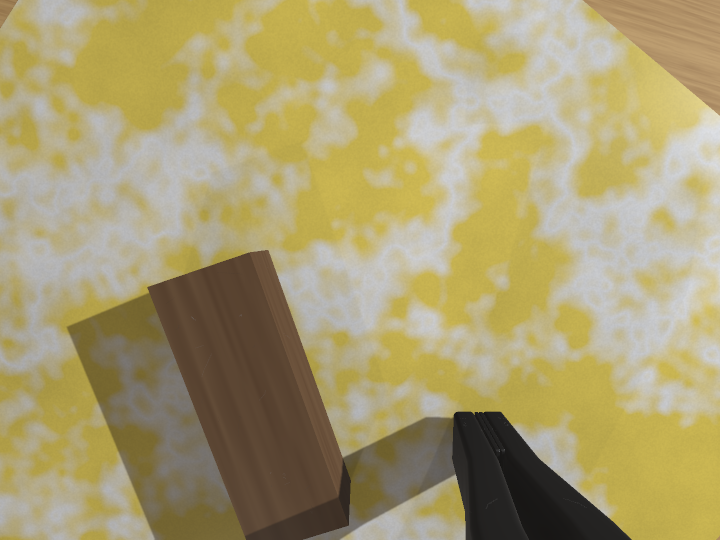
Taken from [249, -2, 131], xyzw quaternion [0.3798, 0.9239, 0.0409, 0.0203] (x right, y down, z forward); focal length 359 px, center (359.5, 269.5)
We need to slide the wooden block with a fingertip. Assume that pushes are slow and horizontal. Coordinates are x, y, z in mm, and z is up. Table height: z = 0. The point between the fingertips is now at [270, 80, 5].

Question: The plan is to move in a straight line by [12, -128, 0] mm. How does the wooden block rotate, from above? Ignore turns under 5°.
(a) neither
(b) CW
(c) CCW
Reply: c

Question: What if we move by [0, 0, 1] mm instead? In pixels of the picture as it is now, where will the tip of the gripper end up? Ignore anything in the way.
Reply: [477, 438]

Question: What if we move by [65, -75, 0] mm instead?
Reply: [207, 416]

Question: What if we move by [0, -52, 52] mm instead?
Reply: [389, 406]

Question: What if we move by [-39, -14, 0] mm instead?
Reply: [530, 339]
